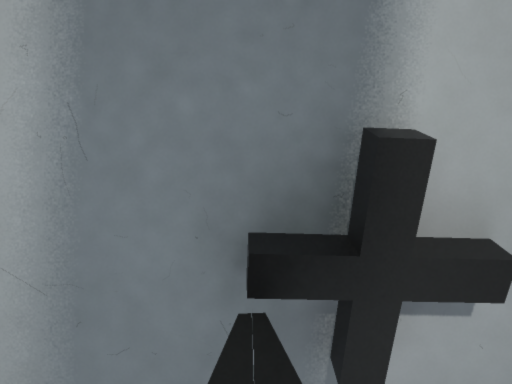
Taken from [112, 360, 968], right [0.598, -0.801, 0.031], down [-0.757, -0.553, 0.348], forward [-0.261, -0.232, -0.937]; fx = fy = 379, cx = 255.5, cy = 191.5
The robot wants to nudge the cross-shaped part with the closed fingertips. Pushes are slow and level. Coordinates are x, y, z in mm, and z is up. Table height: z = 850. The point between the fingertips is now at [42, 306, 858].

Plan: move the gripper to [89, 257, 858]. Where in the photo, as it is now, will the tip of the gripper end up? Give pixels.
[442, 295]

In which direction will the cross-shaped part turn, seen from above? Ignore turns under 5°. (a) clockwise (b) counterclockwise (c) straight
b

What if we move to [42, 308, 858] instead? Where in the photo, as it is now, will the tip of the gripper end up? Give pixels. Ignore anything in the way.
[246, 316]
